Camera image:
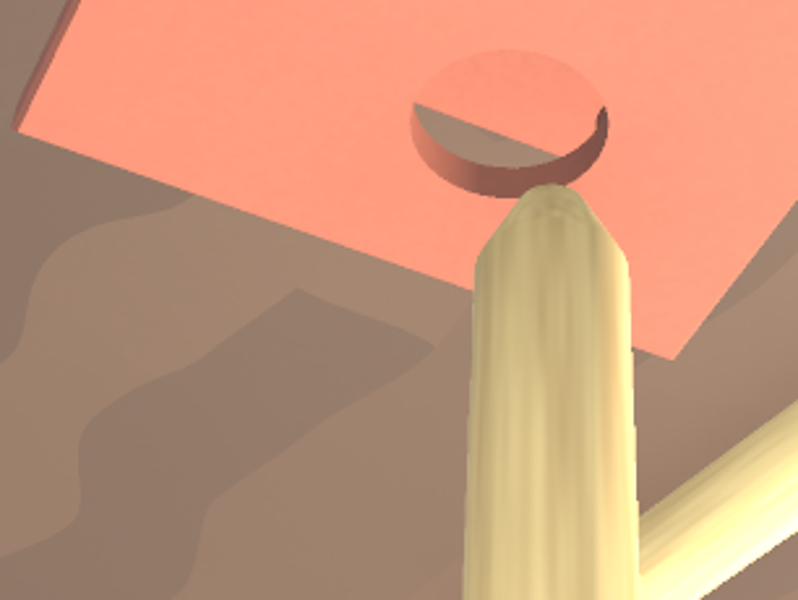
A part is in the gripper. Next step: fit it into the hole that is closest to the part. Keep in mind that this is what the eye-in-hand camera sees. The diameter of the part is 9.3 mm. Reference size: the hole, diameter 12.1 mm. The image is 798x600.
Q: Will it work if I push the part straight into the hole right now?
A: Not yet. Move the part 2.6 mm to the left and 5.4 mm nearer to the camera. Then push it straight in.
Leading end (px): (551, 210)
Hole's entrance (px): (509, 125)
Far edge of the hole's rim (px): (509, 198)
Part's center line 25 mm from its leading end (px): (551, 532)
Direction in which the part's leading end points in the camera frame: [0.00, -0.62, 0.78]
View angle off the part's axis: 44 degrees
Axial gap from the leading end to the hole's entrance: 1.7 mm
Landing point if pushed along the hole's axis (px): (551, 190)
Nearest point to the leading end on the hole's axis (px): (508, 145)
